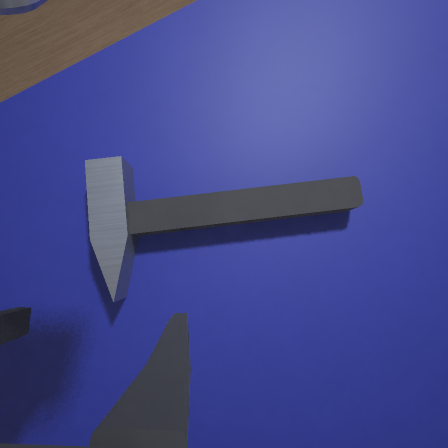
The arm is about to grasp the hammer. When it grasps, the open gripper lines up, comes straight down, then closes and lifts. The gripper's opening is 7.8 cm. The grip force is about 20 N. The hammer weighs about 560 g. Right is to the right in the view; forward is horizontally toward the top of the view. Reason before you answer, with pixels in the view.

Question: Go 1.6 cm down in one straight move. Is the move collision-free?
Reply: Path of the gripper's tip: (101, 323) to (112, 317)
Height above the table: 7.6 cm to 6.0 cm
Nothing is in the way.
Answer: Yes
